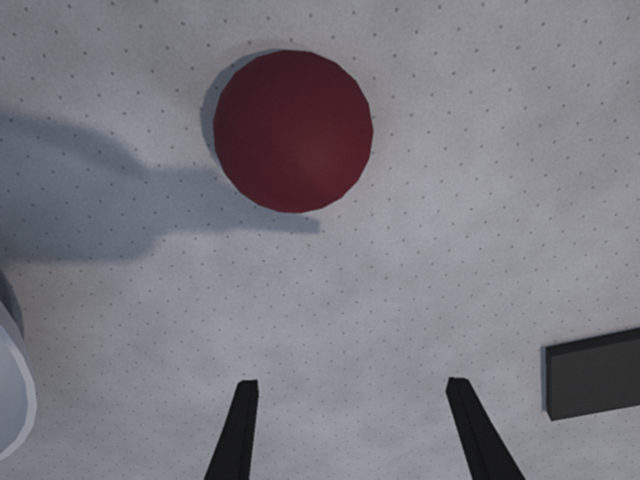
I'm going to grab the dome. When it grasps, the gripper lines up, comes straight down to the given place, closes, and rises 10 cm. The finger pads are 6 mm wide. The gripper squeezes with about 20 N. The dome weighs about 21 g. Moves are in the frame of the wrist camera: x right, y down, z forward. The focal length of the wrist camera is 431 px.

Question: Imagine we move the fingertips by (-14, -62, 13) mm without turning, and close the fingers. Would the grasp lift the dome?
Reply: No

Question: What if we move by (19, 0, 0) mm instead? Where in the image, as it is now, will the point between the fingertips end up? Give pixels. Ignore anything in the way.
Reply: (428, 384)
